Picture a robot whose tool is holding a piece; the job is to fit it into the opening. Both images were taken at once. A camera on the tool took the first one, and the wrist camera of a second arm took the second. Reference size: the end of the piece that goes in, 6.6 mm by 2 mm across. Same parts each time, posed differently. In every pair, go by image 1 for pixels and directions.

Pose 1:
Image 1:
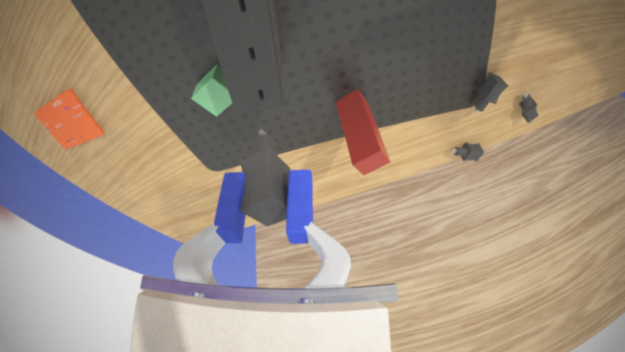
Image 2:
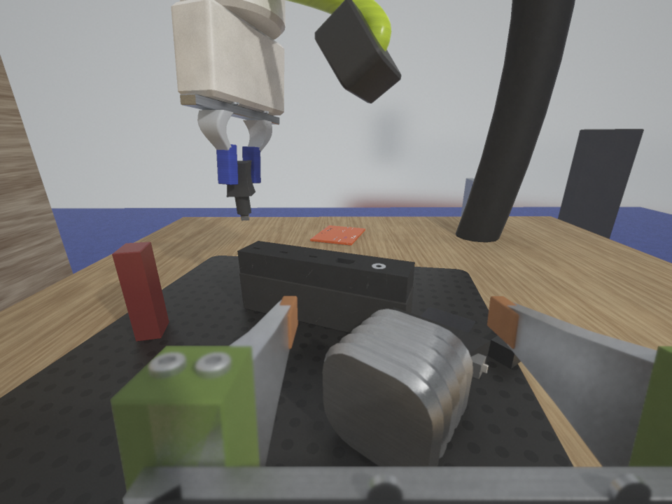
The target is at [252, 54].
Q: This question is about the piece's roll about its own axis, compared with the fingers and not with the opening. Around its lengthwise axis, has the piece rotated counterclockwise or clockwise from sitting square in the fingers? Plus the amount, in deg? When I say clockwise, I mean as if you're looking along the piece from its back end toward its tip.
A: 23° counterclockwise

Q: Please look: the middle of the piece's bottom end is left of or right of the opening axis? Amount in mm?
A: 9 mm right

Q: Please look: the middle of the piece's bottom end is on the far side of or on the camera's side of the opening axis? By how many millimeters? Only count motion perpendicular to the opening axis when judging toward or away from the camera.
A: 32 mm to the far side

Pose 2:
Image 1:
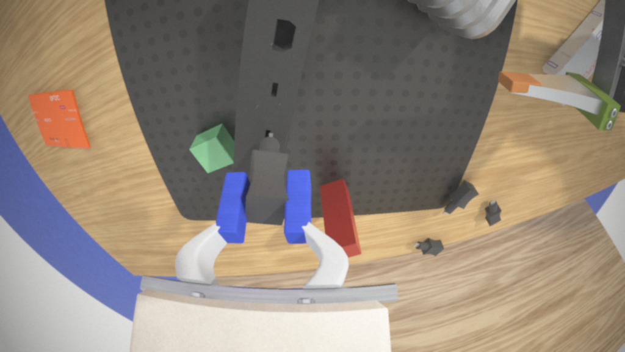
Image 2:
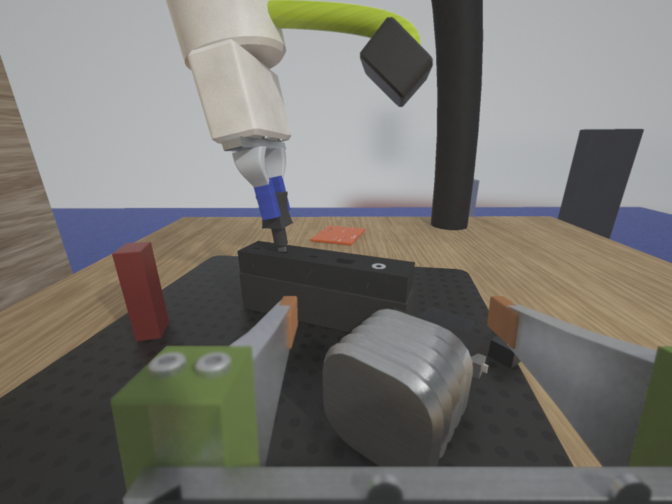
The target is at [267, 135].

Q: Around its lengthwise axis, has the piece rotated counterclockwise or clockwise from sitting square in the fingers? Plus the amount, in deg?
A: 16° clockwise

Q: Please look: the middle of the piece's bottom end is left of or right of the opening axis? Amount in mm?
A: 2 mm right

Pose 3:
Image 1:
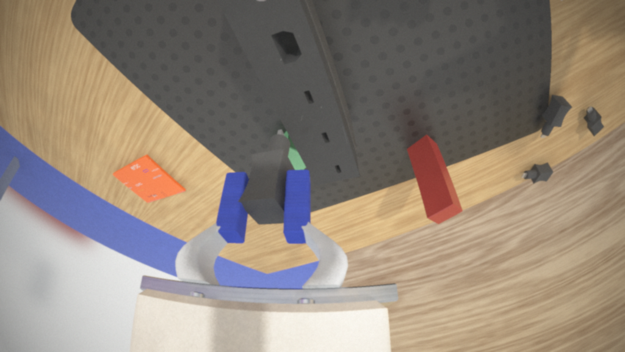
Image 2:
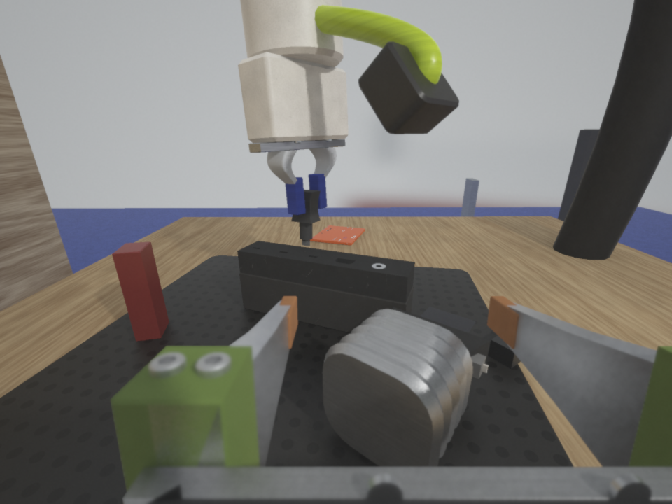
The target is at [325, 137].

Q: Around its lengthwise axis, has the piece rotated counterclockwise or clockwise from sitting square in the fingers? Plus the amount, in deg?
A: 14° counterclockwise

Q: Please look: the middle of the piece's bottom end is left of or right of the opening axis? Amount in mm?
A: 22 mm left

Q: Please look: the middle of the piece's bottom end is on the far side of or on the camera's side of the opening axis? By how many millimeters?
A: 2 mm to the camera's side

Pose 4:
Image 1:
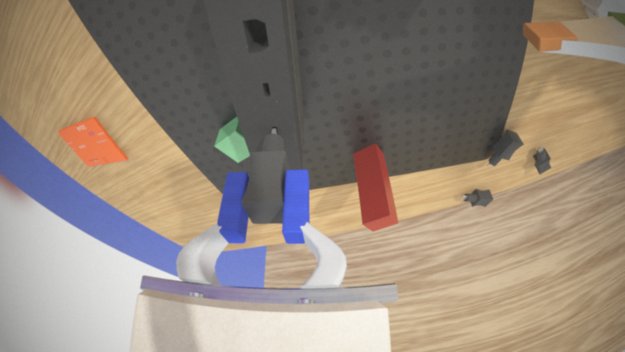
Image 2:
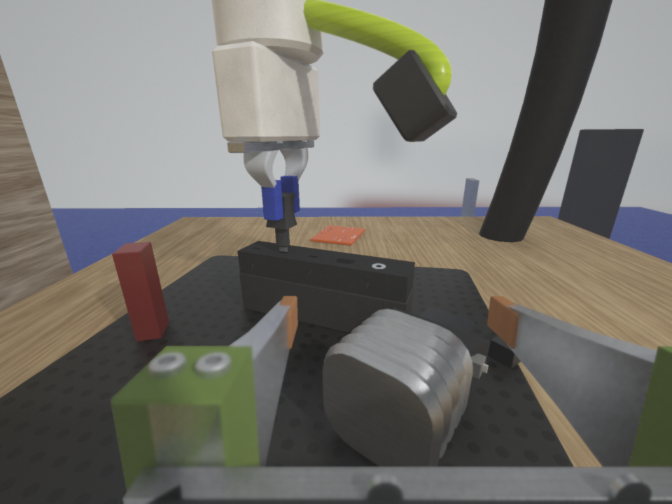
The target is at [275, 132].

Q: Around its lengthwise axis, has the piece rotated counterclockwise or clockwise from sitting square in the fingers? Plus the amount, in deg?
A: 0°

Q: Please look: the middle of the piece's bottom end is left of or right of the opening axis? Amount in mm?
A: 0 mm

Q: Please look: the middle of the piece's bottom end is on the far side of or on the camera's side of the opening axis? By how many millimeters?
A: 0 mm
